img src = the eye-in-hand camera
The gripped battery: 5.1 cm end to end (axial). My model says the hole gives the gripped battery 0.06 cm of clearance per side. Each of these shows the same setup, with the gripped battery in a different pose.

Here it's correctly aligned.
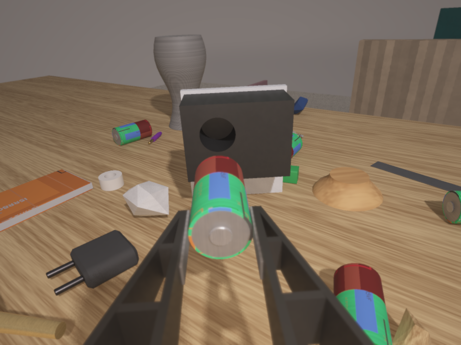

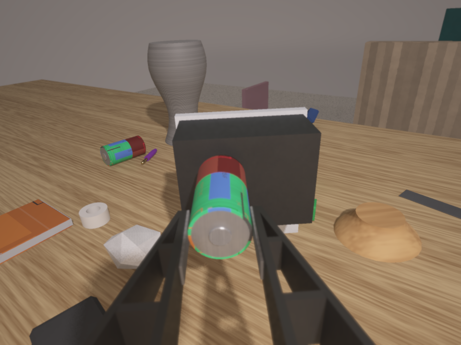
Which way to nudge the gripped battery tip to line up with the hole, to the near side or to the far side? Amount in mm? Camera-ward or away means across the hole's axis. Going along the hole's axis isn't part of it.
5.0 mm to the far side

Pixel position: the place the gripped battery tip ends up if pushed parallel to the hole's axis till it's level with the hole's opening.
(221, 168)

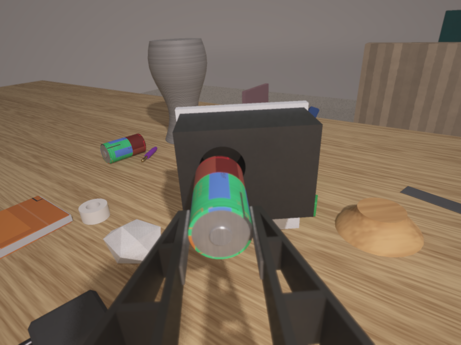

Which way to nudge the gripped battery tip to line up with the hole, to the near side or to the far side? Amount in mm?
0.0 mm

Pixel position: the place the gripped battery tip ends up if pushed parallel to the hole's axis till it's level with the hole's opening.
(218, 168)
